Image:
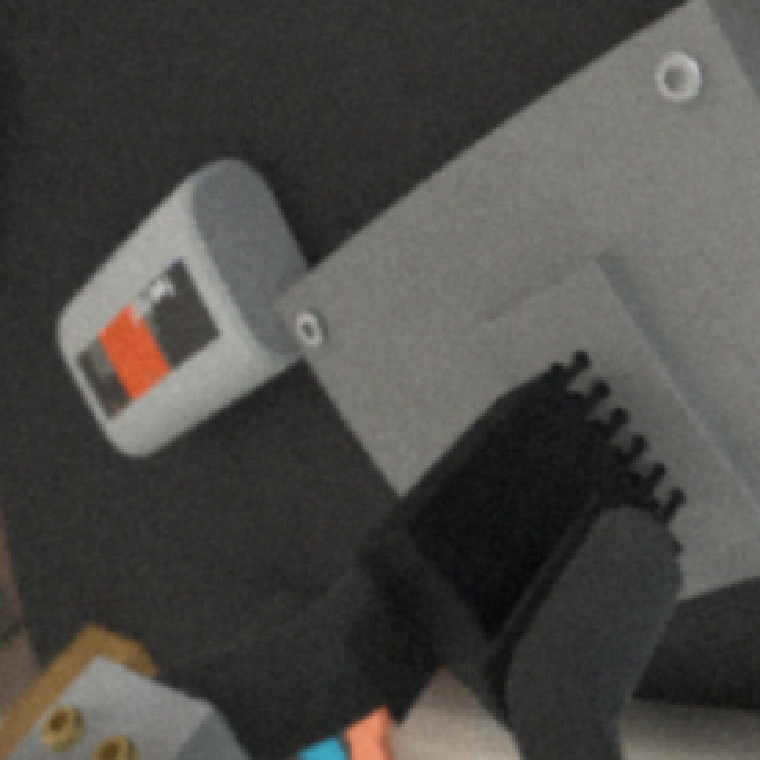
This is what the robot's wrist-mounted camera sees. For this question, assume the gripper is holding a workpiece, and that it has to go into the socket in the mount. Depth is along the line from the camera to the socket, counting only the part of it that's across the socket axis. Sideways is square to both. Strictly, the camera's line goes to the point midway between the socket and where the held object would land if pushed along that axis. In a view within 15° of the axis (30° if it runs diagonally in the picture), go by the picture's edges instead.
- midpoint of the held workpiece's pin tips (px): (617, 437)
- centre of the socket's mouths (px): (617, 435)
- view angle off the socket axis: 42°
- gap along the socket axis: 0.2 mm
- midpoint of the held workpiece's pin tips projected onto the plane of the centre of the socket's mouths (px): (618, 436)
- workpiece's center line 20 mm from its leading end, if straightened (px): (531, 556)

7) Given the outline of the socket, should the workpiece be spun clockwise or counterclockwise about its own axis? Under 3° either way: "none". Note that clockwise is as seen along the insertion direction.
none

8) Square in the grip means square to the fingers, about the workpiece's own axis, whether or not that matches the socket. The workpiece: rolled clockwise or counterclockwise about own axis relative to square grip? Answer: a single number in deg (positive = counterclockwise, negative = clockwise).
+24

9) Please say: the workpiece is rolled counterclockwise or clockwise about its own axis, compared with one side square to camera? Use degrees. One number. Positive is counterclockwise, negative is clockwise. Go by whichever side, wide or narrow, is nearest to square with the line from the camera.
-22
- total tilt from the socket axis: 0°
